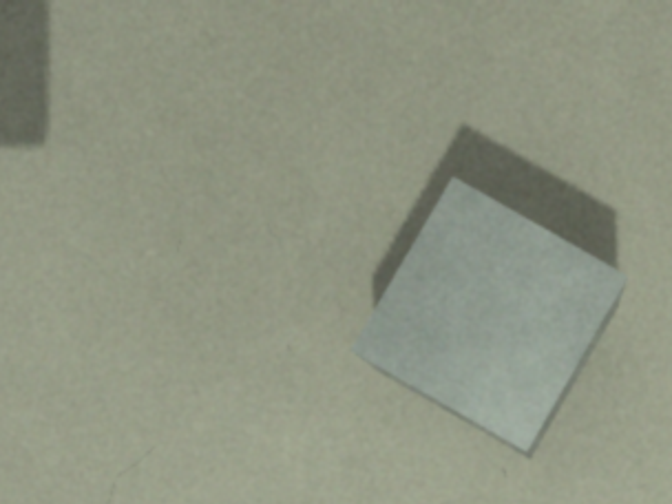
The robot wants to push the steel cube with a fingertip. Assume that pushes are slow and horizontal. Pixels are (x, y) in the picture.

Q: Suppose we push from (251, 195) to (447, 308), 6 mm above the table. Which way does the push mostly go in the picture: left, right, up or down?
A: right

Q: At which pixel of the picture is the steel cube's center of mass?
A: (494, 327)

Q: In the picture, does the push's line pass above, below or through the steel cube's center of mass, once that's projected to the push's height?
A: Through it

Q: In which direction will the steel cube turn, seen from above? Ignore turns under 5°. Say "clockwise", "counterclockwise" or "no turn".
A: no turn
